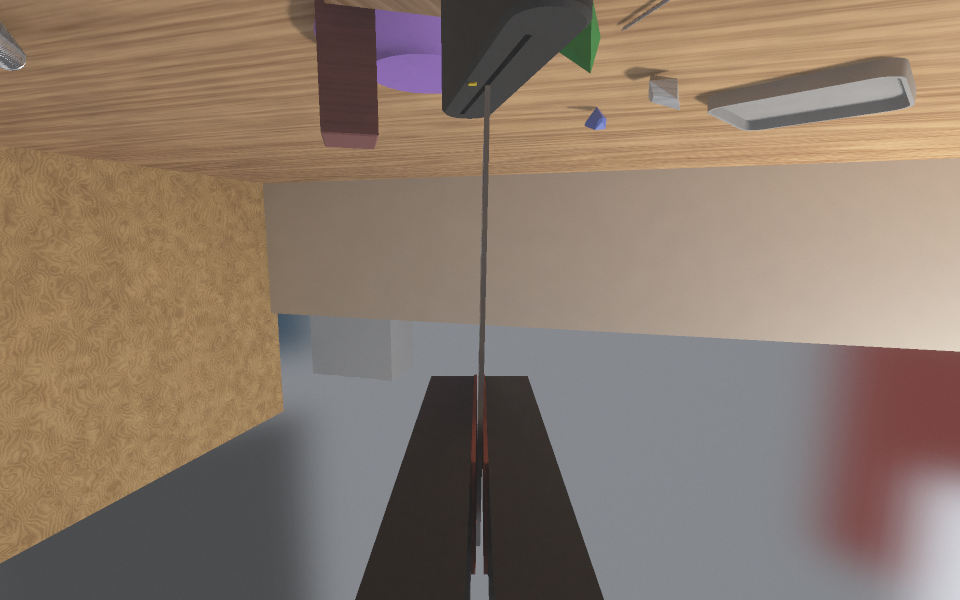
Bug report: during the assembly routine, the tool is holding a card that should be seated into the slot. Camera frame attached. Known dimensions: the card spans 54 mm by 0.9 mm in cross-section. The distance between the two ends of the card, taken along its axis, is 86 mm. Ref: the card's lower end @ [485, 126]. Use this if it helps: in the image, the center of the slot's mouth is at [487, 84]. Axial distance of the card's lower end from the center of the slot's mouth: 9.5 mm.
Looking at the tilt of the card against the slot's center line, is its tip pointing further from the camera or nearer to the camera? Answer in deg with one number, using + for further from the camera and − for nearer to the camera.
2.2

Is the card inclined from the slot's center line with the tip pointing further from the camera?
Yes

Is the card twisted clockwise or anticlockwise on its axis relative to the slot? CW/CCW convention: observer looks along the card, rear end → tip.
Anticlockwise

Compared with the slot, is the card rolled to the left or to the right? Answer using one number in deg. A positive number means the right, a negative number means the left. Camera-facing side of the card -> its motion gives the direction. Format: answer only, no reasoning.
-14.6

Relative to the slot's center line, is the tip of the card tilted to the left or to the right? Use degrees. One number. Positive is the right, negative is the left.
1.2

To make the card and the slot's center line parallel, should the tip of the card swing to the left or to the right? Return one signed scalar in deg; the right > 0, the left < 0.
-1.2

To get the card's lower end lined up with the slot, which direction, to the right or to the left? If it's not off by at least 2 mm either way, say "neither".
neither

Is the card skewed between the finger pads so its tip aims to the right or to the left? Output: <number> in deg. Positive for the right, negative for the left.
1.2

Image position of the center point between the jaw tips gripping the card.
[479, 411]

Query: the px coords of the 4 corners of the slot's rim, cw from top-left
[523, 36], [530, 37], [464, 113], [460, 113]

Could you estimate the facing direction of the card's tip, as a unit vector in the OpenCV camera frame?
[0.02, -0.99, -0.10]

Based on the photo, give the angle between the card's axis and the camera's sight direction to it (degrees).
75.1

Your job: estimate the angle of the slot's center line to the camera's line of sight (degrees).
72.8

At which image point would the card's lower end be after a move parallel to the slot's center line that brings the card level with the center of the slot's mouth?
[485, 84]

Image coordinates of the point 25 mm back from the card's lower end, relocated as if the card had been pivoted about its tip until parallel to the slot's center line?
[485, 234]

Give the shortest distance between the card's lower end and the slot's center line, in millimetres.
0
